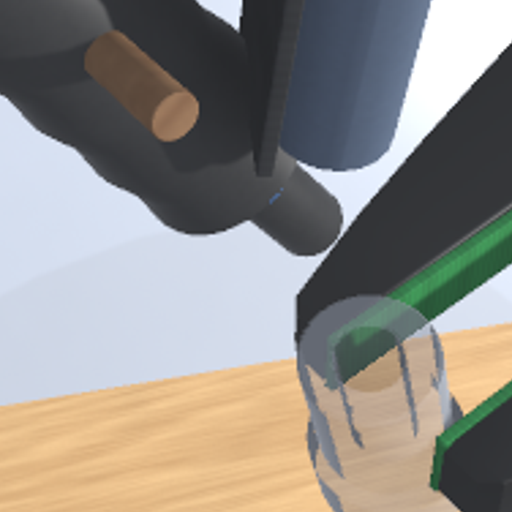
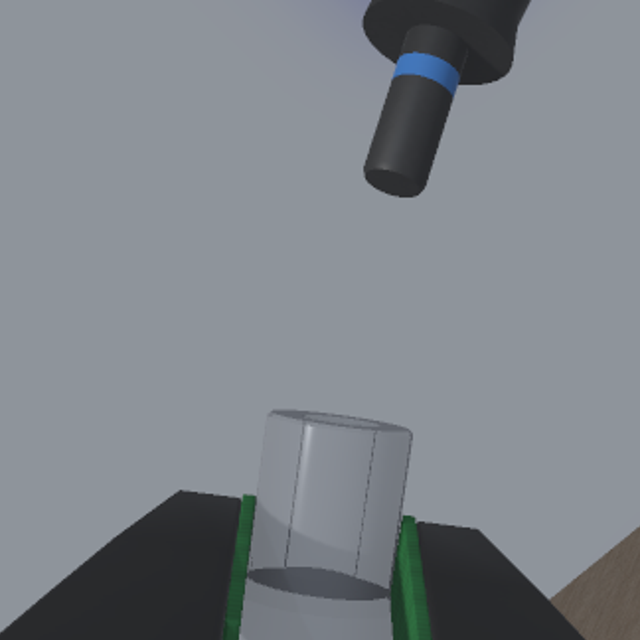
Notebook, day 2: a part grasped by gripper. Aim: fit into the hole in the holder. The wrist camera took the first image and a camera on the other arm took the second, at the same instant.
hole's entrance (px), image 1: (368, 357)
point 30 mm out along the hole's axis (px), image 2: (380, 132)
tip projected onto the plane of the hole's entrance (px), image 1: (345, 353)
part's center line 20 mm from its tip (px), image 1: (200, 130)
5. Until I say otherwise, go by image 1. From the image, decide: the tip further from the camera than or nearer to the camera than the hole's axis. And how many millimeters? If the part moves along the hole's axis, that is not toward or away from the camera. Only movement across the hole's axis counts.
1.0 mm further
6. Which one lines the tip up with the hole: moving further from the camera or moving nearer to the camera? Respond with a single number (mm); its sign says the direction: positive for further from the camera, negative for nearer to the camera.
-1.0
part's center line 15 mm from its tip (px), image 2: (432, 57)
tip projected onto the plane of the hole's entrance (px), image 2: (359, 421)
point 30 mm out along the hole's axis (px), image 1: (333, 201)
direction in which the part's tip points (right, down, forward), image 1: [0.60, 0.50, 0.62]
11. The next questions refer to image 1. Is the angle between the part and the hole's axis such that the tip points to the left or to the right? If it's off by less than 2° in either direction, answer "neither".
right
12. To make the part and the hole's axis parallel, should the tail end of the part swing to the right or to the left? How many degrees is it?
22° right
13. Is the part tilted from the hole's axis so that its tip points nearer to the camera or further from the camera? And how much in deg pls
1° further
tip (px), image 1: (313, 226)
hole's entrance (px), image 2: (340, 420)
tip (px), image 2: (392, 183)
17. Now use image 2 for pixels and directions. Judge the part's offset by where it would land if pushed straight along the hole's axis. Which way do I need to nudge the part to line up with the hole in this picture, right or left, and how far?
Left, 2.0 mm
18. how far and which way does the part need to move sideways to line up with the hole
2.0 mm left
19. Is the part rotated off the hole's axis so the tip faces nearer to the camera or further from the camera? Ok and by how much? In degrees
20° nearer
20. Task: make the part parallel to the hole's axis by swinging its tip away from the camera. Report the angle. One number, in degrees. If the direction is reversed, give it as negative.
20
